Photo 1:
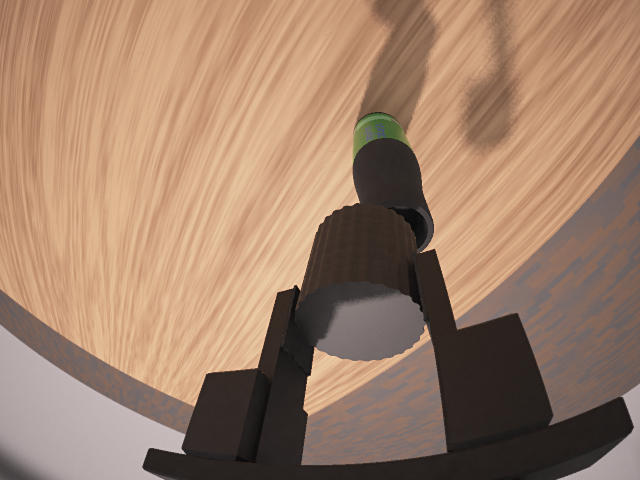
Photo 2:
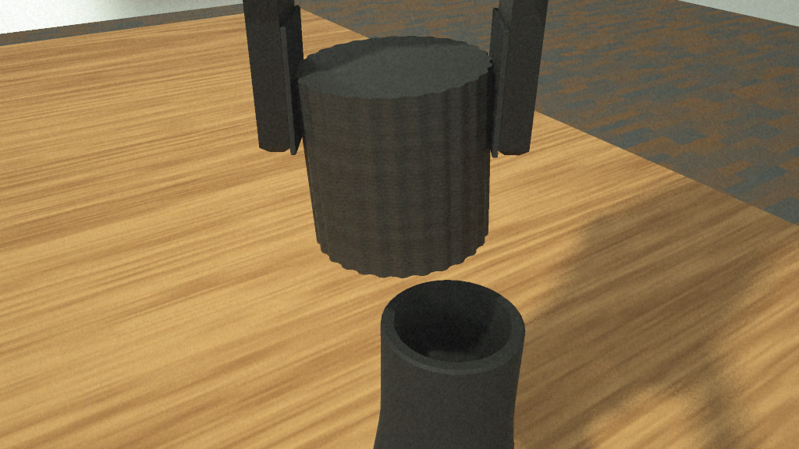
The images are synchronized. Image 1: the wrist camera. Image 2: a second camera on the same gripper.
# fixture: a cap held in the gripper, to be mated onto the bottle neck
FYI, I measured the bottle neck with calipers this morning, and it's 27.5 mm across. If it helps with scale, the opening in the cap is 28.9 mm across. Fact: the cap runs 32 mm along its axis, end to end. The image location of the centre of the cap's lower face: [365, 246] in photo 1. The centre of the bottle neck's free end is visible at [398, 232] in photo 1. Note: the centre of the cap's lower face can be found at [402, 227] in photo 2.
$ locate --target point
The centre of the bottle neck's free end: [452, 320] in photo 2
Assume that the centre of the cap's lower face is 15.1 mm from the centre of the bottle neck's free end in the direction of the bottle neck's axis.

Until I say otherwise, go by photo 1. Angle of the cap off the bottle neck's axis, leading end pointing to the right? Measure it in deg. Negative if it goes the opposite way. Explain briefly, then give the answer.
Leading end at [365, 246]
30 mm back along its center line: [359, 322]
If it were straight, that would be at [366, 320]
The difference has a component of 7.0 px to the left
At about 4.01 px/mm, that's 7.0 / 4.01 = 1.7 mm
Its back end leans asin(1.7 / 30) = 3° that way, so its leading end points to the right
So: 3
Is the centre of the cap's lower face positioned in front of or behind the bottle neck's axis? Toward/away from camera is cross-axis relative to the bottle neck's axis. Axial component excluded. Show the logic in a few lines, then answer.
Photo 1: leading end at [365, 246], bottle neck at [398, 232]
Photo 2: leading end at [402, 227], bottle neck at [452, 320]
Let g be the gap along the axis, d the offset away from photo 1's camera, and s the offset to the right in photo 1
s ≈ -11.7 mm
In photo 1 it looks 2.5 mm out along the axis: 0.58 g + 0.81 d + 0.07 s = 2.5
In photo 2 it looks 16.8 mm out along the axis: 0.77 g - 0.63 d - 0.08 s = 16.8
Solving: g = 15.1 mm, d = -6.7 mm
So: in front
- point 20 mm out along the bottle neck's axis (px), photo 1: [404, 269]
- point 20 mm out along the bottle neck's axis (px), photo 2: [458, 231]
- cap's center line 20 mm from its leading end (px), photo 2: [396, 129]
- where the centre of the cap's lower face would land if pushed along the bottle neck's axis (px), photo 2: [401, 290]
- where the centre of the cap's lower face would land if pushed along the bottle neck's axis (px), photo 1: [364, 221]
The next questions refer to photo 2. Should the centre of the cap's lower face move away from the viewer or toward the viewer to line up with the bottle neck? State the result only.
toward
